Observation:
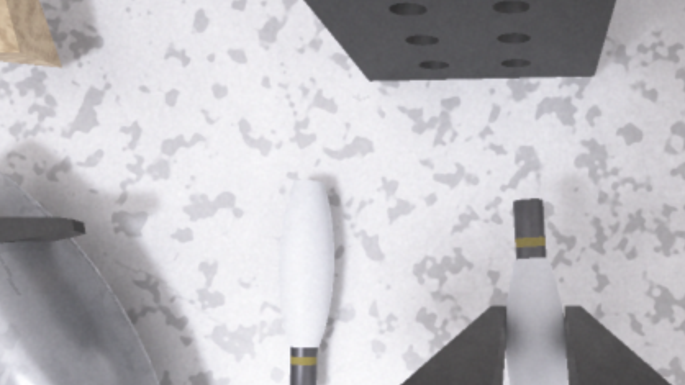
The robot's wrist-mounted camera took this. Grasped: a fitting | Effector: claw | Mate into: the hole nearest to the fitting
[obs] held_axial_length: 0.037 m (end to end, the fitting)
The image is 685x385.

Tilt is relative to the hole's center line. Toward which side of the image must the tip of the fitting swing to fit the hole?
Right
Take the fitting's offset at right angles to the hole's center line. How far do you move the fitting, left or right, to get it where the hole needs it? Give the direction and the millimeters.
1.5 mm left
